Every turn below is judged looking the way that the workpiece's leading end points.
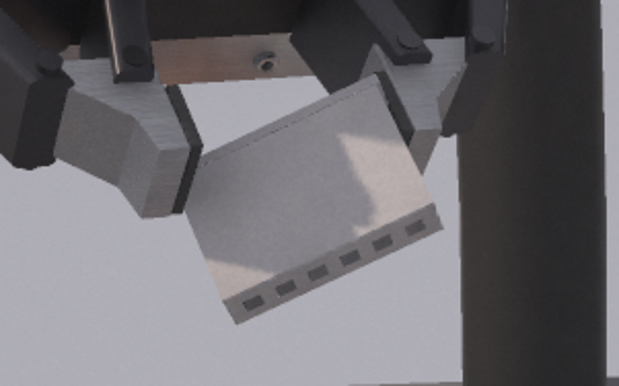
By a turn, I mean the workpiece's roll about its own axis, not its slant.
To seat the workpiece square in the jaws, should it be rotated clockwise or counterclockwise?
counterclockwise
